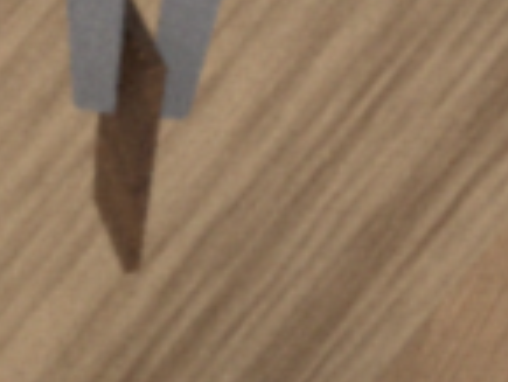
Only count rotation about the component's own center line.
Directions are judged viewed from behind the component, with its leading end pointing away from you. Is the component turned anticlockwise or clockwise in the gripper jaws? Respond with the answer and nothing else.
anticlockwise

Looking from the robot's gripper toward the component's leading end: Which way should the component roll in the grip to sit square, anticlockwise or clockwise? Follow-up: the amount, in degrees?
25.1 deg clockwise

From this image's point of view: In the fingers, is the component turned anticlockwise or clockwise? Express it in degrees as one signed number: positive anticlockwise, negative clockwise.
25.1
